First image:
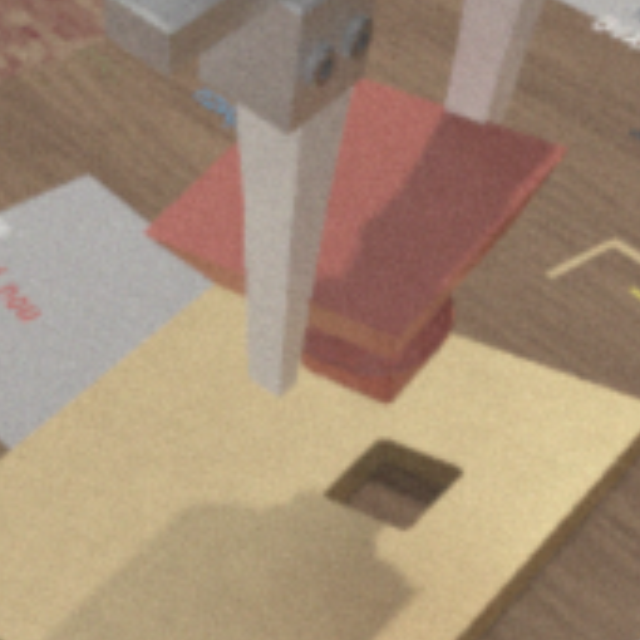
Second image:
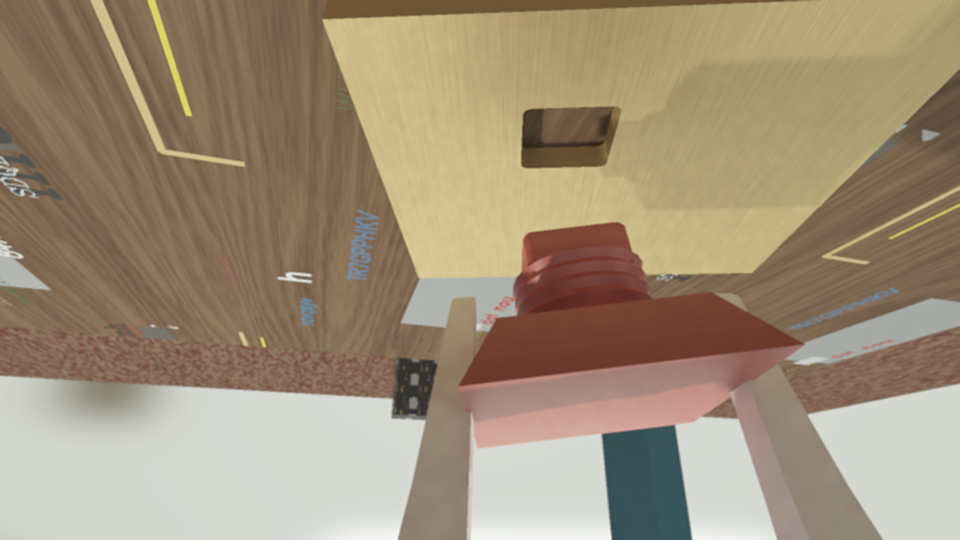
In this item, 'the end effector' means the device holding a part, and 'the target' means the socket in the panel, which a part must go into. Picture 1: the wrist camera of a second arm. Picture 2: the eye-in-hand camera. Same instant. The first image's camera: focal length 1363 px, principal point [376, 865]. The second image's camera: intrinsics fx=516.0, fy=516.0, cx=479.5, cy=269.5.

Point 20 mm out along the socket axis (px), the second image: [573, 210]
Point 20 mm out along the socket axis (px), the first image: [386, 402]
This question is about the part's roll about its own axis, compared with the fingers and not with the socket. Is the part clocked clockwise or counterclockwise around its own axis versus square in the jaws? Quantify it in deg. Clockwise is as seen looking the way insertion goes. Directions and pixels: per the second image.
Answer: 0 degrees
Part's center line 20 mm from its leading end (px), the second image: [587, 334]
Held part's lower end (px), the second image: [568, 251]
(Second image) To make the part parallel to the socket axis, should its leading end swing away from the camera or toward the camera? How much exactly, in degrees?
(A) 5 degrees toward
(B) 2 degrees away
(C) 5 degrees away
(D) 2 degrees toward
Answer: D
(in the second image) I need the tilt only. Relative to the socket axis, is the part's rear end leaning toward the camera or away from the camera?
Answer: Toward
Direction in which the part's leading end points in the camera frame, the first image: [0.10, 0.46, 0.88]
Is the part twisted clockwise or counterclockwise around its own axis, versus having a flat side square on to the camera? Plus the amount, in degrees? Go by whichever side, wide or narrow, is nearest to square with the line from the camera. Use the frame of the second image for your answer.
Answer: 12 degrees clockwise
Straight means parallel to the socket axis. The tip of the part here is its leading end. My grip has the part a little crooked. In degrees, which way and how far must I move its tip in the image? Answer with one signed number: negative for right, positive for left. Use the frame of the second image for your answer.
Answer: -7°
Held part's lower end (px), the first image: [375, 353]
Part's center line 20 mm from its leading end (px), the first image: [364, 266]
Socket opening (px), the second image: [567, 140]
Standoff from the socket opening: 29.1 mm
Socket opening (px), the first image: [393, 482]
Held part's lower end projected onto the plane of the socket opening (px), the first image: [386, 474]
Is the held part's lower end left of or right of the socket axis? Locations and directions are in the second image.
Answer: Left
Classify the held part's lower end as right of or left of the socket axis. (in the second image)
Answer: Left
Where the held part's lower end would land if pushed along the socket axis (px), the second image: [560, 147]
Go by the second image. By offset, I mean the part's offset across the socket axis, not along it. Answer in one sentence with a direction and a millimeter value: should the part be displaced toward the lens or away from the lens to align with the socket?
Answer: It should be displaced 2.6 mm toward the lens.
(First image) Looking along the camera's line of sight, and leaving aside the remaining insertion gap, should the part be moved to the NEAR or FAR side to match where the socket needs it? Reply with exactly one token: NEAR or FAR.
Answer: NEAR
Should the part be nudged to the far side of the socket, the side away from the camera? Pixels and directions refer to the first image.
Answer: No
